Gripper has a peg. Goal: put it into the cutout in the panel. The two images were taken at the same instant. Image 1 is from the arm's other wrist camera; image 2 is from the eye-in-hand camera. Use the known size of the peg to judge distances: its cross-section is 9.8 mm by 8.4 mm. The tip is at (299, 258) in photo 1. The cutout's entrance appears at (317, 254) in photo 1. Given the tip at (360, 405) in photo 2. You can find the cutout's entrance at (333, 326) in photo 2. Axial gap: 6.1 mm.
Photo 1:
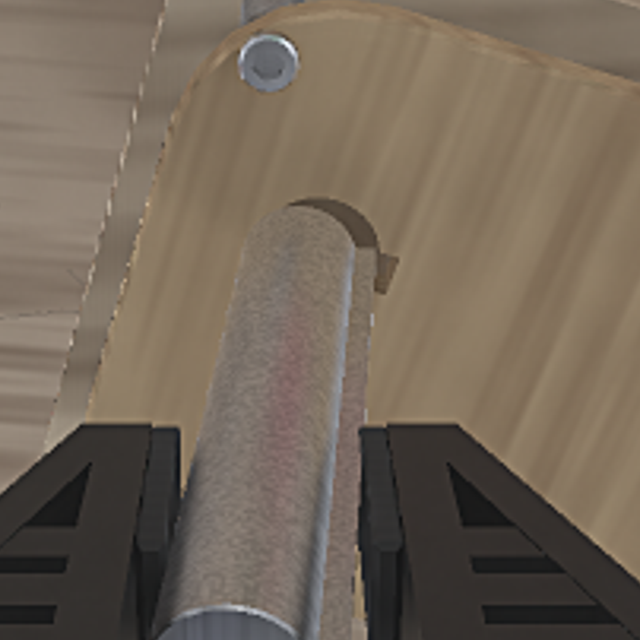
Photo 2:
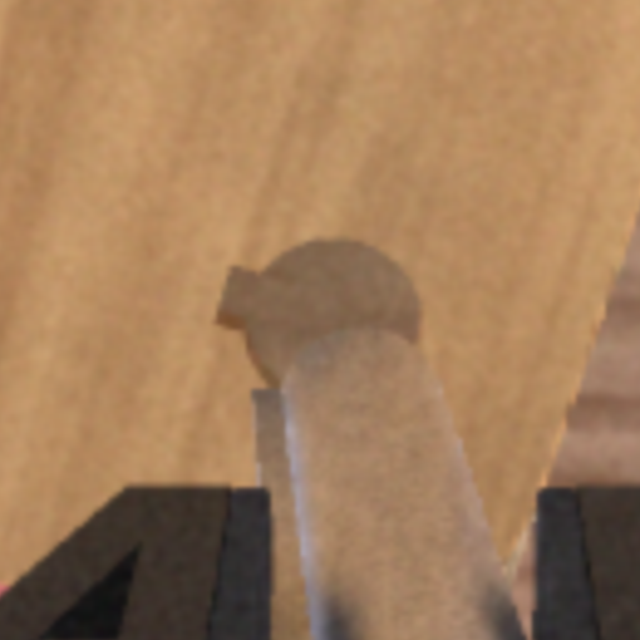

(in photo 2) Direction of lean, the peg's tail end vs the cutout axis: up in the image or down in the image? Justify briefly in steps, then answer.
Tip at (360, 405)
30 mm back along its center line: (411, 631)
If it were straight, that would be at (367, 611)
The difference has a component of 21.1 px down in the image
At about 23.8 px/mm, that's 21.1 / 23.8 = 0.9 mm
Its tail end leans asin(0.9 / 30) = 2° that way, so its tip points up in the image
Answer: Down
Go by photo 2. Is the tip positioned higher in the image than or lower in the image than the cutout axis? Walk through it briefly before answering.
Tip at (360, 405), cutout at (333, 326)
Gap along the axis ≈ 6.1 mm
Pushed straight in, it lands at (359, 375)
Its miss has a component of 48.6 px down in the image
Scale that way ≈ 18.15 px/mm
Offset = 48.6 / 18.15 = 2.7 mm
Answer: Lower
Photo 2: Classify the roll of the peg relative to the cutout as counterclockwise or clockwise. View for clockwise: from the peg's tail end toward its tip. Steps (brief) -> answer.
Across its tip, its midline runs from (264, 408) to (455, 403)
Matched to the cutout, that would run from (268, 381) to (451, 430)
So it's rolled about 17° counterclockwise
Answer: Counterclockwise
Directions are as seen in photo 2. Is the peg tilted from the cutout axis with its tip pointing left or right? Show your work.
Tip at (360, 405)
30 mm back along its center line: (411, 631)
If it were straight, that would be at (367, 611)
The difference has a component of 43.4 px right
At about 25.4 px/mm, that's 43.4 / 25.4 = 1.7 mm
Its tail end leans asin(1.7 / 30) = 3° that way, so its tip points left
Answer: Left
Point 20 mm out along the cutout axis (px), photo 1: (317, 386)
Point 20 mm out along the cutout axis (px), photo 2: (332, 431)
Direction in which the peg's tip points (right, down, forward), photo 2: [-0.08, -0.33, 0.94]
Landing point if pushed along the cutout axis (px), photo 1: (300, 223)
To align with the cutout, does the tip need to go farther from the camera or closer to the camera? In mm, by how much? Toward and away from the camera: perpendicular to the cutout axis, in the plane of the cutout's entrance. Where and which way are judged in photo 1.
Farther, 2.7 mm
